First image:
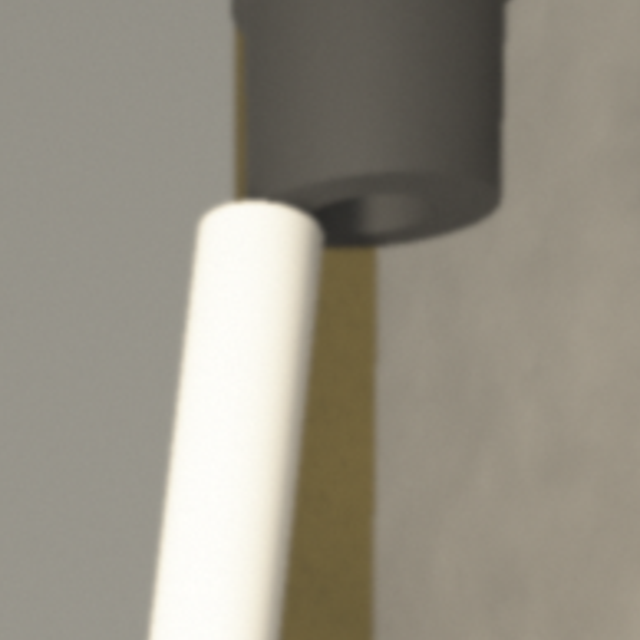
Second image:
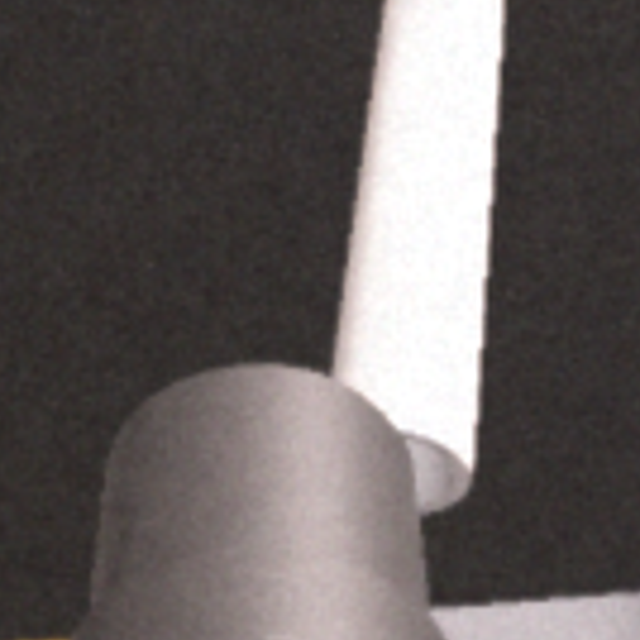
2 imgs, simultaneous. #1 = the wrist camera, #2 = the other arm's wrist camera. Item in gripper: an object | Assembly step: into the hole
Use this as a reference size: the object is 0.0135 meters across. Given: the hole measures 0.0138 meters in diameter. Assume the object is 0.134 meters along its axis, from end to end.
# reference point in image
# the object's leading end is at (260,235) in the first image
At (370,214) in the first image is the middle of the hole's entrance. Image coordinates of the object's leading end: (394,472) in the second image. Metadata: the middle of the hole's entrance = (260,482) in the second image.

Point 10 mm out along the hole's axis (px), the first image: (370,309)
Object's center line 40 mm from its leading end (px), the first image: (219,593)
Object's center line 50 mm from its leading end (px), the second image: (433,99)
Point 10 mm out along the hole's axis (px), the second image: (260,406)
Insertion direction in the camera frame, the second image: [-0.01, 0.60, -0.80]
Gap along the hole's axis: 1.8 mm
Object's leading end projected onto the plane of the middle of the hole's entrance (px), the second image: (395,486)
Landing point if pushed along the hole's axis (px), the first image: (260,218)
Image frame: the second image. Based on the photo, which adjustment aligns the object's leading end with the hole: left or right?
Left
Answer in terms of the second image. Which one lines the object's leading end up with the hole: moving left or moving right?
Left
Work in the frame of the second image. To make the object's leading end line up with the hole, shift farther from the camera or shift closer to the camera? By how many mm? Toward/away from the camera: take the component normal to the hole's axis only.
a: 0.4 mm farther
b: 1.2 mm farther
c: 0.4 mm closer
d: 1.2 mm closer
d
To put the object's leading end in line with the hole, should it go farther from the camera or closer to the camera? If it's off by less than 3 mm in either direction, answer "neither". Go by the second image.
neither
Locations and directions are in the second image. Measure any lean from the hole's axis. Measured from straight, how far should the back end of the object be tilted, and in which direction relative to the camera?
11°, away from the camera
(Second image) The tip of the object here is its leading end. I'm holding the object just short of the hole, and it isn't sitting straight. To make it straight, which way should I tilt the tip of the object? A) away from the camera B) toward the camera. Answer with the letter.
B
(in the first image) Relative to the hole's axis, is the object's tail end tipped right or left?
Left
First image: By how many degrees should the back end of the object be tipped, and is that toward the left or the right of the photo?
6°, toward the right.
